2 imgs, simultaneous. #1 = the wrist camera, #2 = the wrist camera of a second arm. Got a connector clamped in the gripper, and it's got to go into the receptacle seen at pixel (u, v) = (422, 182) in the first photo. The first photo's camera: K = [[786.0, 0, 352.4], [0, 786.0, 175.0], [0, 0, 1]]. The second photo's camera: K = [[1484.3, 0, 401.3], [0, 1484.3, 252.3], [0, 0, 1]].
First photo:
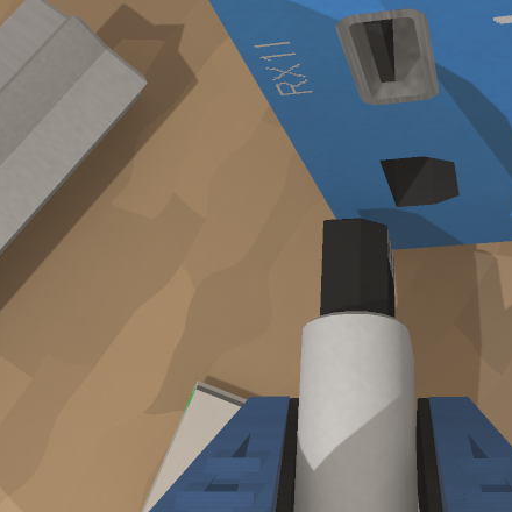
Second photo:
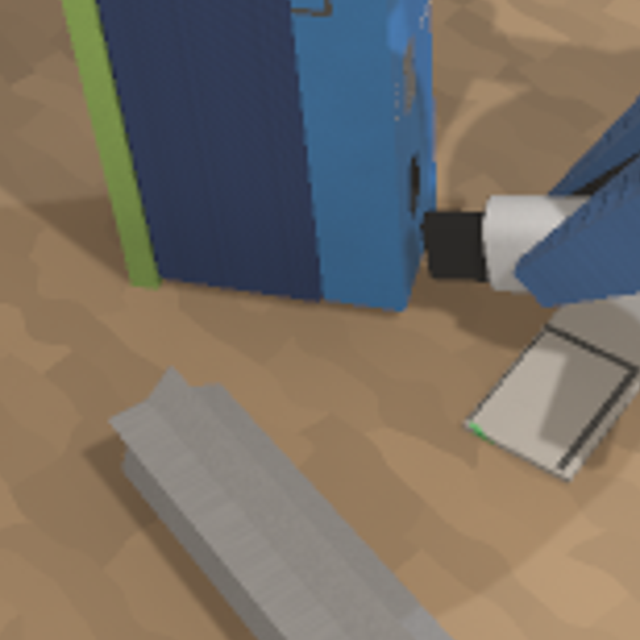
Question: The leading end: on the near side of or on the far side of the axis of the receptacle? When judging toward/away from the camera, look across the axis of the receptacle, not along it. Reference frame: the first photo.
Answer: far side
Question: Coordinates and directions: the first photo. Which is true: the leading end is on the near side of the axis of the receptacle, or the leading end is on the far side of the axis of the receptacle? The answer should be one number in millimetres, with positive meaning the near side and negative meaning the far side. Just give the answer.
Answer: -7.6
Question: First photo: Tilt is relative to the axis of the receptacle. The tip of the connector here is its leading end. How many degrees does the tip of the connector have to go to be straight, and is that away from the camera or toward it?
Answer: 8°, toward the camera
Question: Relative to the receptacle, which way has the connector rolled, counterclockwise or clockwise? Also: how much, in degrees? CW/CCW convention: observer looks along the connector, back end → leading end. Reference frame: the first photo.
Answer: 3 deg clockwise
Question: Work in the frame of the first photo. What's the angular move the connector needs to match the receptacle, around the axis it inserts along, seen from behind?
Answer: 3 degrees counterclockwise
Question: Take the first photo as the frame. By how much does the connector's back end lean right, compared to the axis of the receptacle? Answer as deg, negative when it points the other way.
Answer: -1
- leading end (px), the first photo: [361, 243]
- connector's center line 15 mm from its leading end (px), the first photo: [360, 360]
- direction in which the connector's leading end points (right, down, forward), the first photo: [0.01, -0.85, 0.52]
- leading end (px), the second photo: [429, 240]
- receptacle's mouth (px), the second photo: [414, 184]
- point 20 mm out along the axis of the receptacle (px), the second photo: [512, 197]
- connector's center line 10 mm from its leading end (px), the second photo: [478, 242]
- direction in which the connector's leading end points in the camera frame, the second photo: [-0.96, -0.04, 0.29]
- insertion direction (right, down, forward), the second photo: [-0.97, -0.14, 0.19]
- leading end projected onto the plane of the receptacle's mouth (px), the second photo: [405, 237]
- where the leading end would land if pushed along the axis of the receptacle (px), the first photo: [360, 208]
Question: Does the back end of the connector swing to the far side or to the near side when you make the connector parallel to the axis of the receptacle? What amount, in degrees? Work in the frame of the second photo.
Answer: 6 deg to the far side
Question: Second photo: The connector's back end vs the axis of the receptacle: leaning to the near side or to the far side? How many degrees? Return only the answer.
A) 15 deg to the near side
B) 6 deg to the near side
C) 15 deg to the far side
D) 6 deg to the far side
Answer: B
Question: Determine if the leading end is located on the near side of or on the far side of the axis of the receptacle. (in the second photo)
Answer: near side
